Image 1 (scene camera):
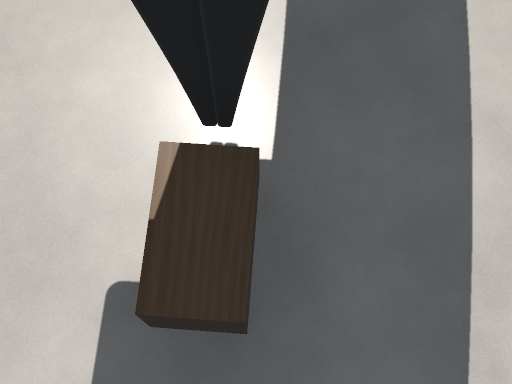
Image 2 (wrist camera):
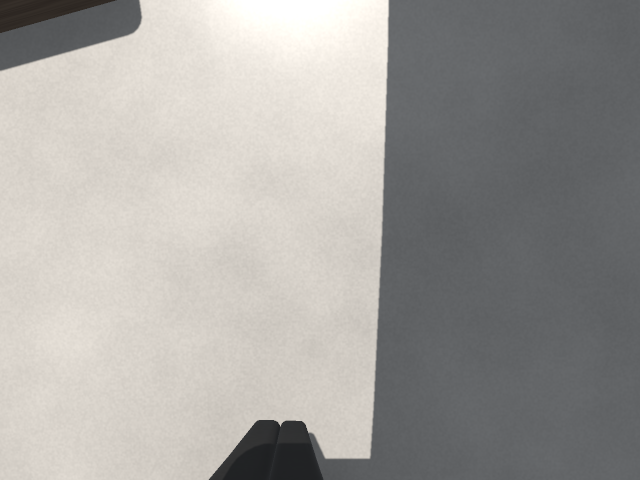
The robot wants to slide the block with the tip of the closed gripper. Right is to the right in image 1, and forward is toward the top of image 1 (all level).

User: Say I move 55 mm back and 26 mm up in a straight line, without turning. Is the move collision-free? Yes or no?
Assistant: No
